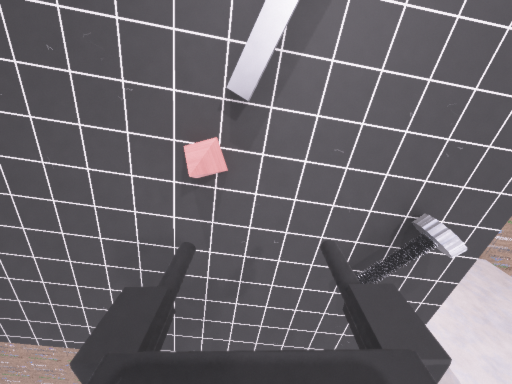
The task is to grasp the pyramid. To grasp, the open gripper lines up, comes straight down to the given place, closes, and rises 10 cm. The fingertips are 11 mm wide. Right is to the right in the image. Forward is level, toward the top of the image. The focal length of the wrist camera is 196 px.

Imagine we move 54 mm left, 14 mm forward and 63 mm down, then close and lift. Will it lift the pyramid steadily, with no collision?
No

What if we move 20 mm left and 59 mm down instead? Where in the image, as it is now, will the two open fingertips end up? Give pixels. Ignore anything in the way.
[192, 207] and [280, 206]

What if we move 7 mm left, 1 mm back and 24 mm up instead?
[173, 277] and [320, 275]

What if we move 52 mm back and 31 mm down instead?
[212, 271] and [302, 269]

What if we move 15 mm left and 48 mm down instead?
[193, 213] and [287, 211]
